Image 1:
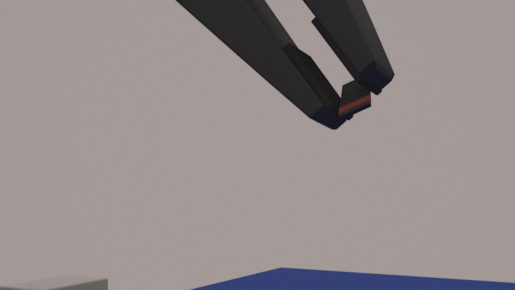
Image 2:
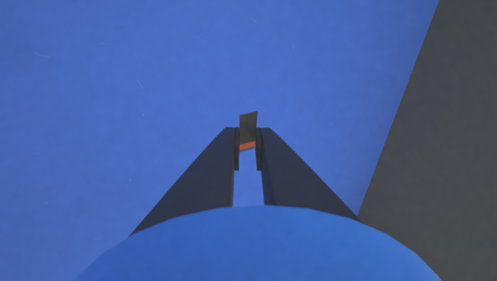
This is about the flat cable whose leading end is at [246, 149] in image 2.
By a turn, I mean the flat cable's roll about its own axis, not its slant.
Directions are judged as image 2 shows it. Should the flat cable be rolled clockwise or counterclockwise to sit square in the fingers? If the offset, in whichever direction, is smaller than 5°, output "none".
clockwise
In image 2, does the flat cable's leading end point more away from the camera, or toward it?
away
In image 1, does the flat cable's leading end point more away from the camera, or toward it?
toward
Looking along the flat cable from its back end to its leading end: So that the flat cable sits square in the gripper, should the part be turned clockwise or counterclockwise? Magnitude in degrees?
clockwise, 17°
